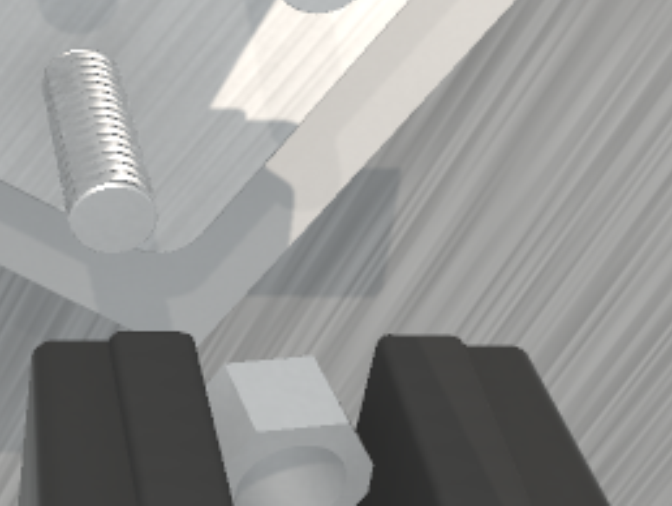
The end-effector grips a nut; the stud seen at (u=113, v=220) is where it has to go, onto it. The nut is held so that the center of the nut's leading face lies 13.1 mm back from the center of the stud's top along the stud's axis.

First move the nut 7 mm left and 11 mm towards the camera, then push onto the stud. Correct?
Not yet. Swing the nut's tail end 8° left and 4° towards the camera, pivoting on its leading end. Then make that move, and slide it straight on.
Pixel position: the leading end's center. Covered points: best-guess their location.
[256, 415]
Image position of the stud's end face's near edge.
[103, 186]
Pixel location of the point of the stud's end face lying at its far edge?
[123, 253]
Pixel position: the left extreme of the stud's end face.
[70, 229]
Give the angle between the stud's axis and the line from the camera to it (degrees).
42°
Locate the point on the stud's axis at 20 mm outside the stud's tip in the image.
[156, 403]
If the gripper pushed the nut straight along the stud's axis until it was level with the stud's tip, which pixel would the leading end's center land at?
[220, 296]
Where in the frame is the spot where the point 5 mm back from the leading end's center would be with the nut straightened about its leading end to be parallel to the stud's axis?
[272, 466]
